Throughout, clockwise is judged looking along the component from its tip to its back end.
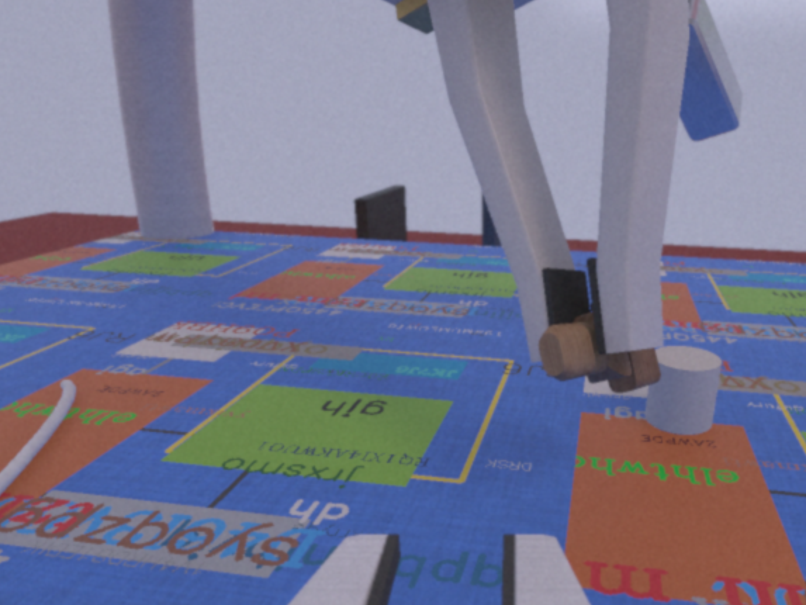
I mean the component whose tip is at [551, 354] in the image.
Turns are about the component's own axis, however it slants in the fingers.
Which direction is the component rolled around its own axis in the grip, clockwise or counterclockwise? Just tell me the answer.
counterclockwise
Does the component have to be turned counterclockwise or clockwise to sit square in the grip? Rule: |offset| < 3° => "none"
clockwise
